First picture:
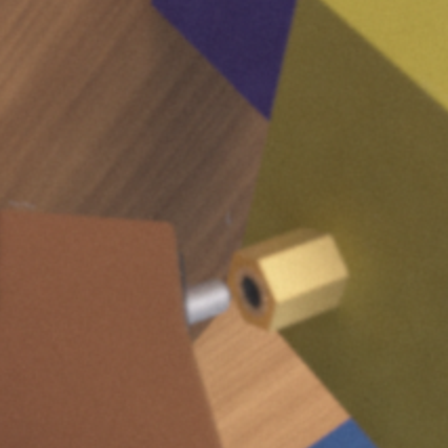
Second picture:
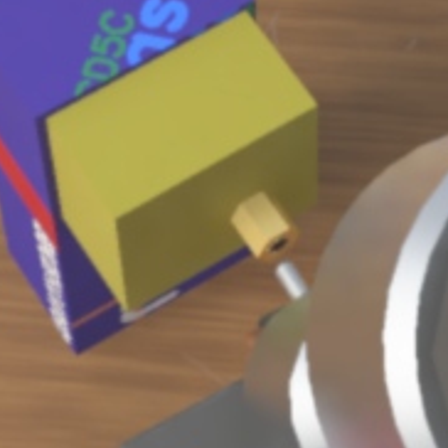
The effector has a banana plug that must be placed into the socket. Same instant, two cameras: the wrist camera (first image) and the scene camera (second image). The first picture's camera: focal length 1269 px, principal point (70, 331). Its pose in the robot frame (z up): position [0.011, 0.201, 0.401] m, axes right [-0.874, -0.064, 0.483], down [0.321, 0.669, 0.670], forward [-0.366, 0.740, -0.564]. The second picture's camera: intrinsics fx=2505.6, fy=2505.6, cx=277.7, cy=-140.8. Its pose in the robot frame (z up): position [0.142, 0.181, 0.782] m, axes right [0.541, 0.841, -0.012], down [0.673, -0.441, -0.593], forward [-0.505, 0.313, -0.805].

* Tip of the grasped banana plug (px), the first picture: (222, 294)
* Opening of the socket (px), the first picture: (251, 292)
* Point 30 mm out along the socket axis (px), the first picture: (25, 377)
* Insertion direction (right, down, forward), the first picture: [0.87, -0.32, 0.37]
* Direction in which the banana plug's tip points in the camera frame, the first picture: [0.87, -0.29, 0.40]
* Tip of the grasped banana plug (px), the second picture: (282, 266)
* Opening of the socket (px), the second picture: (278, 245)
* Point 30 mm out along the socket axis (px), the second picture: (360, 358)
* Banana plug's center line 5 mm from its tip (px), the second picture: (295, 285)
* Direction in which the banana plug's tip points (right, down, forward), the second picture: [-0.50, -0.69, 0.52]
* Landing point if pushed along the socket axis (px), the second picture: (270, 249)
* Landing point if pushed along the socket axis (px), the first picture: (255, 281)

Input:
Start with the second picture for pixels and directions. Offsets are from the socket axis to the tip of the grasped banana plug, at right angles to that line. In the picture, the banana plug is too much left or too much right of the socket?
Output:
Too much left

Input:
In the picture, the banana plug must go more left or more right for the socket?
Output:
More right
